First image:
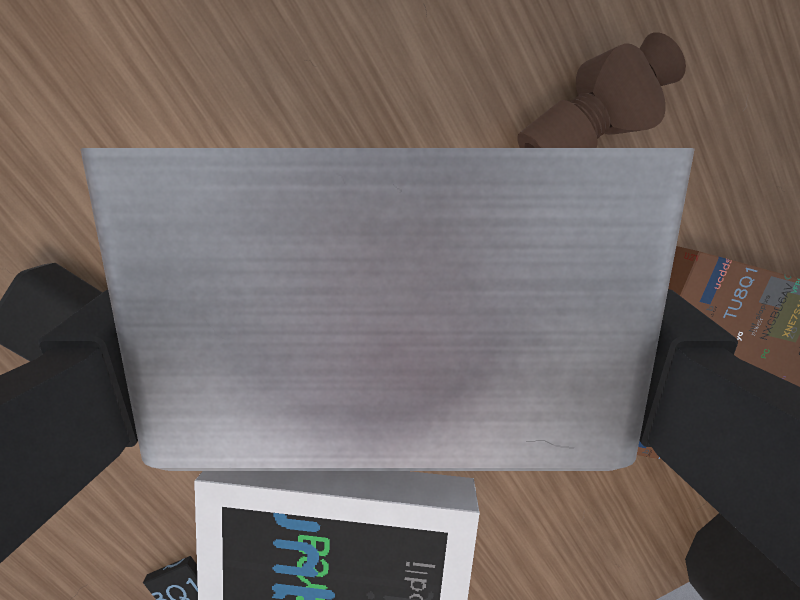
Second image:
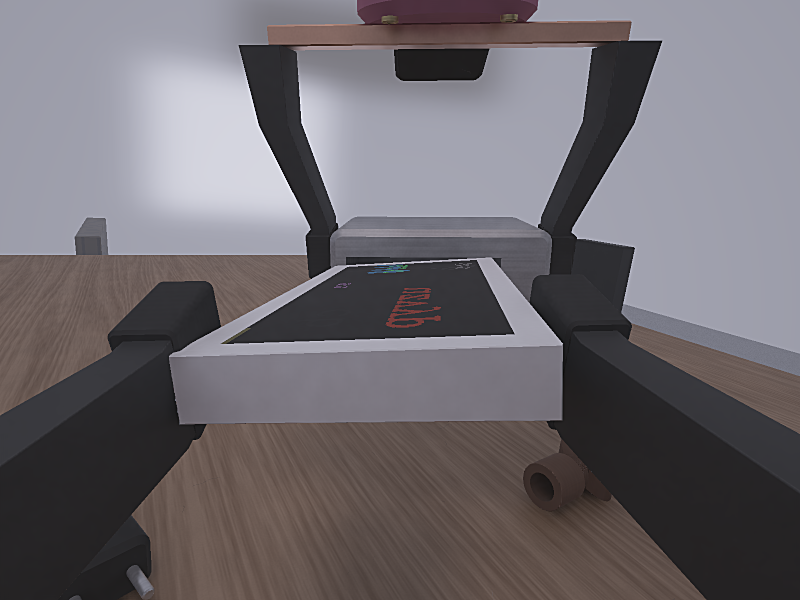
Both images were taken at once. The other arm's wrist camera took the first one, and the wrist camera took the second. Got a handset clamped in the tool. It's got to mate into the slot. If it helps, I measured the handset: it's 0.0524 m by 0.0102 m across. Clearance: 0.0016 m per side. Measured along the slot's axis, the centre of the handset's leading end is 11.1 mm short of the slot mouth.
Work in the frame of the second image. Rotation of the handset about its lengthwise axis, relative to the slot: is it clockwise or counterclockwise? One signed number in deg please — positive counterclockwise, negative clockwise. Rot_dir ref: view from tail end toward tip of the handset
4
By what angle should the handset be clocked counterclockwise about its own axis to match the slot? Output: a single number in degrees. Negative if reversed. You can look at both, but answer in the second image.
-4
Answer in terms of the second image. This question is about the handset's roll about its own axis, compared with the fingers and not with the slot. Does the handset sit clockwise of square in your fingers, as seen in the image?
No
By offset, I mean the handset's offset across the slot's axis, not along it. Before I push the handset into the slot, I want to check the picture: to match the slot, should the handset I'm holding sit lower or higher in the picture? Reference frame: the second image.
lower
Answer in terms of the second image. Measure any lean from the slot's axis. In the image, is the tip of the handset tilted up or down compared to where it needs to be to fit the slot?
down
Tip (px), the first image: (339, 478)
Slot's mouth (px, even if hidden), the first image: (357, 422)
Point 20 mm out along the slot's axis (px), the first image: (360, 508)
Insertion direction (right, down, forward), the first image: [0.00, -0.95, -0.31]
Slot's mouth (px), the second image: (422, 275)
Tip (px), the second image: (412, 276)
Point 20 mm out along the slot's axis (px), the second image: (424, 289)
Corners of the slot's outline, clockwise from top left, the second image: (345, 256), (501, 257), (498, 294), (346, 293)
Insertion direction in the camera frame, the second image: [0.04, -0.27, 0.96]
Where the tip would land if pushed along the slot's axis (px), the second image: (412, 269)
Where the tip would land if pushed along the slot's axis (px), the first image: (337, 428)
